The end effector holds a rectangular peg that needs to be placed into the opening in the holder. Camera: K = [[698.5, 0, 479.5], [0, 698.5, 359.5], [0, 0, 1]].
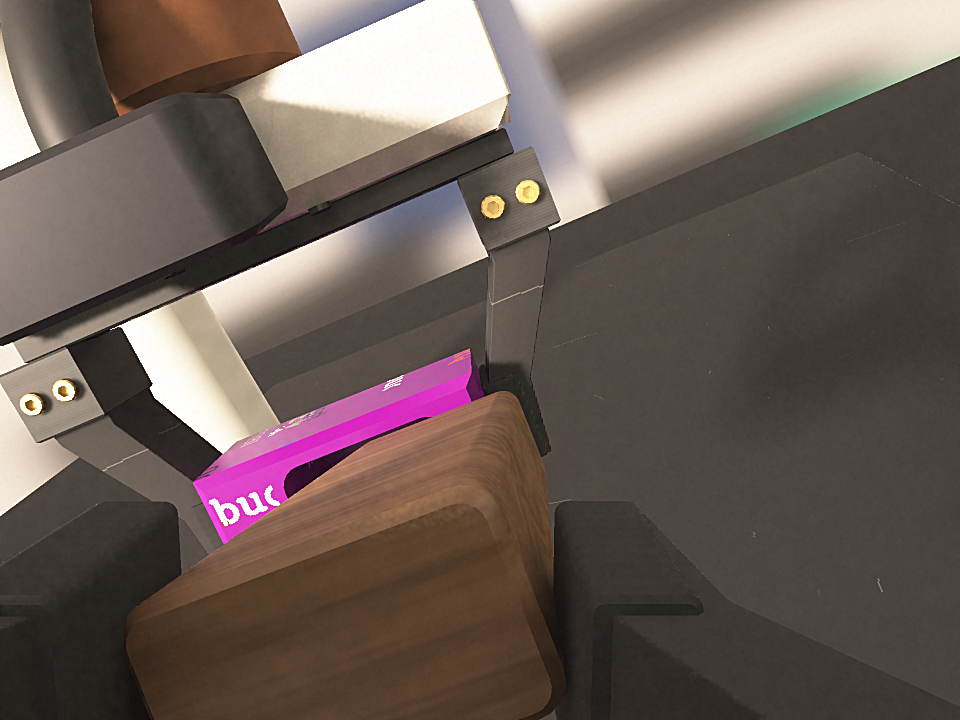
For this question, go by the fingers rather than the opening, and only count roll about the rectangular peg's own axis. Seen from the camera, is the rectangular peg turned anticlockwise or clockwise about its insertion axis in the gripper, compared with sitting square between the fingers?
Anticlockwise
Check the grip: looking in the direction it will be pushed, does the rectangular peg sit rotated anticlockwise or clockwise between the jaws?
It sits rotated anticlockwise between the jaws.
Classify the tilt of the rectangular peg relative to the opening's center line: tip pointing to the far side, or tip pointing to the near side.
Far side
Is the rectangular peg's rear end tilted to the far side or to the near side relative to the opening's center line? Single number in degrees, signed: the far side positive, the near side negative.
-7
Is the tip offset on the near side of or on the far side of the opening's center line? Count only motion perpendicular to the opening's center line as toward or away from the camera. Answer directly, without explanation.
Near side
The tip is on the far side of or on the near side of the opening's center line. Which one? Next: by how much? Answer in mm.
11 mm to the near side
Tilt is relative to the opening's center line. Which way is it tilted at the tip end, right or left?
right
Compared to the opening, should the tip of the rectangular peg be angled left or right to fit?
Left.
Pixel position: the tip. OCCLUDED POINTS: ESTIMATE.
(452,462)
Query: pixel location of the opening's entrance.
(379,490)
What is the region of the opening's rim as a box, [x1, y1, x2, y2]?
[276, 410, 480, 568]
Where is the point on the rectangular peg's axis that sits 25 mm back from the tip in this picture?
(436,490)
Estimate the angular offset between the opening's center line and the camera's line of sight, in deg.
22
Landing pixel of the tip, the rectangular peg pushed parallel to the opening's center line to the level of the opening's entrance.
(452,454)
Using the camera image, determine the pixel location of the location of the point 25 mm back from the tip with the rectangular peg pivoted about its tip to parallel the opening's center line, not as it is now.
(450,510)
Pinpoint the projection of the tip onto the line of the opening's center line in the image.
(376,499)
